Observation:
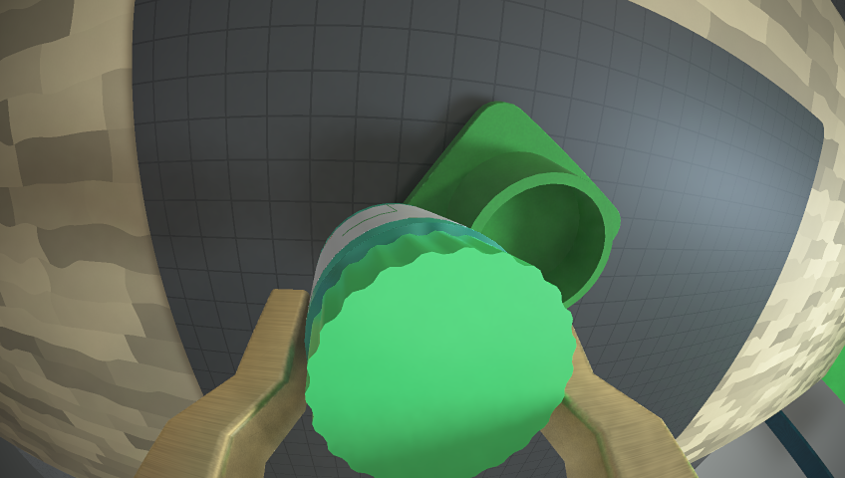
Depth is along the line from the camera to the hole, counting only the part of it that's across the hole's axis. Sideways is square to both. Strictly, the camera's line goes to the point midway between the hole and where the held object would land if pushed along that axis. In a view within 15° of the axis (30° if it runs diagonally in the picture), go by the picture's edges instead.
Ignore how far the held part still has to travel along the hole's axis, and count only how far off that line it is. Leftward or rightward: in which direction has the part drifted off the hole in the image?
Leftward
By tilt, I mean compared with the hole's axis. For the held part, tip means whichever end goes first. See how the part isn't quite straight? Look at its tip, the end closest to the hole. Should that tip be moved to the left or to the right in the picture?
Right
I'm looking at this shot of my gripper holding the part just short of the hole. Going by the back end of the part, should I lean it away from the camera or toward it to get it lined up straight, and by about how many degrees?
Away from the camera, 11°
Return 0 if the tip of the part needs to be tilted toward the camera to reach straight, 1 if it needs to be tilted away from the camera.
0
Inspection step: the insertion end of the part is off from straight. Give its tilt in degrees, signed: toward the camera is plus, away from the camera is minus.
-11°
